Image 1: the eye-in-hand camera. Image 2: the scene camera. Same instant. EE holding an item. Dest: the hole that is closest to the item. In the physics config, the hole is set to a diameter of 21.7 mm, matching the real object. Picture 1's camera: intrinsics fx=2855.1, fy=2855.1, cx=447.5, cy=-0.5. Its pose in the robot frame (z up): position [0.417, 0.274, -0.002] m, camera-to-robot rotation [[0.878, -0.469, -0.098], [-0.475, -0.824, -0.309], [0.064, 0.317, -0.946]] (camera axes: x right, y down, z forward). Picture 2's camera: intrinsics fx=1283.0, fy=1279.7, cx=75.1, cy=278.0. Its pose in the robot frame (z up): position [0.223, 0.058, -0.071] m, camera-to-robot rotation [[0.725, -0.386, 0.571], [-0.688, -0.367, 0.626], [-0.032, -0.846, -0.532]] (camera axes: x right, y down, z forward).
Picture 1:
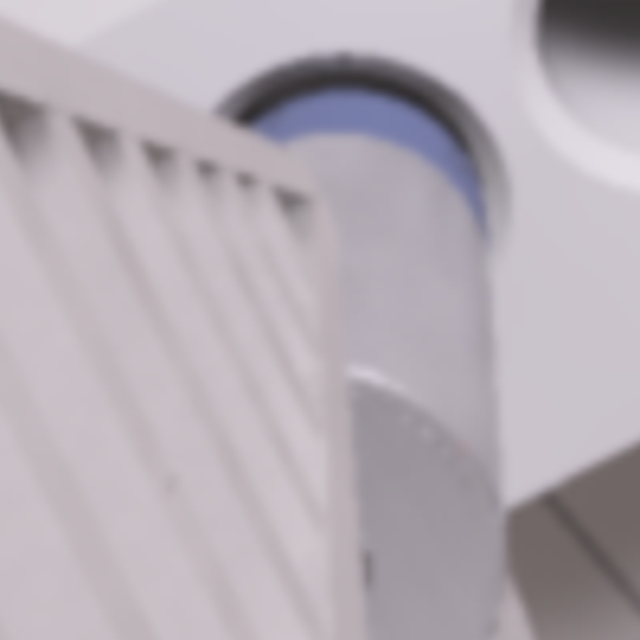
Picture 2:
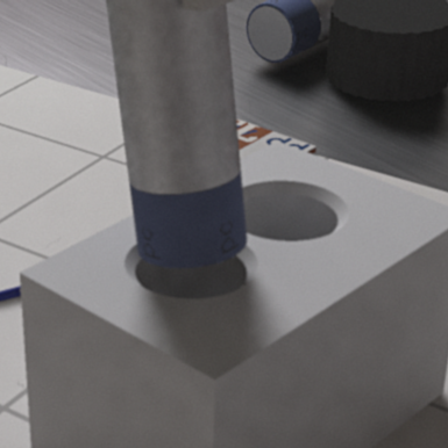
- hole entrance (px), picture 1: (342, 213)
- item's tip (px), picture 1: (346, 230)
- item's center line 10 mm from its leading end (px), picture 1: (341, 264)
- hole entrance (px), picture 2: (191, 262)
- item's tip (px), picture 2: (192, 246)
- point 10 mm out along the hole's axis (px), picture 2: (191, 217)
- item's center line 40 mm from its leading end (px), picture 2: (170, 42)
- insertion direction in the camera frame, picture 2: [0.03, 0.85, 0.53]
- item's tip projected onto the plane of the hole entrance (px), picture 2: (192, 262)
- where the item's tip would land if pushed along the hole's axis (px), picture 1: (345, 212)
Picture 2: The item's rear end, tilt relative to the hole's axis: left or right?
left
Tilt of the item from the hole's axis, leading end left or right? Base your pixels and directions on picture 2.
right
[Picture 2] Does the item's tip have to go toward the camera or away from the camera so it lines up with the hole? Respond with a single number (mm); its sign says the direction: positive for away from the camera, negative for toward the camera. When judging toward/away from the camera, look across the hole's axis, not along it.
-0.1
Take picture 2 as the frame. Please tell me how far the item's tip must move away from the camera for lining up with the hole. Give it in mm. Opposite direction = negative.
-0.1
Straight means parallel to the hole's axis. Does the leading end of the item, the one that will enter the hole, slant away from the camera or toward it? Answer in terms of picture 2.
toward
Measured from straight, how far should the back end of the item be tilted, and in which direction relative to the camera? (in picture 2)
8°, toward the camera
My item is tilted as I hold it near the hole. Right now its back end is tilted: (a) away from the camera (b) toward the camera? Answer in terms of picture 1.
b
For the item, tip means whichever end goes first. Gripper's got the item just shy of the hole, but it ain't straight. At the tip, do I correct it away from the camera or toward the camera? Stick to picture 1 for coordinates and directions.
Toward
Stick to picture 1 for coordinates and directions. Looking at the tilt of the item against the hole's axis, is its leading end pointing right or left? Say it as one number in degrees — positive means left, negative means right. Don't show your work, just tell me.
-3
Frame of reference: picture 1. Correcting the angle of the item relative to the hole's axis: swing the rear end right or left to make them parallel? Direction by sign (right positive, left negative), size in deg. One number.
3
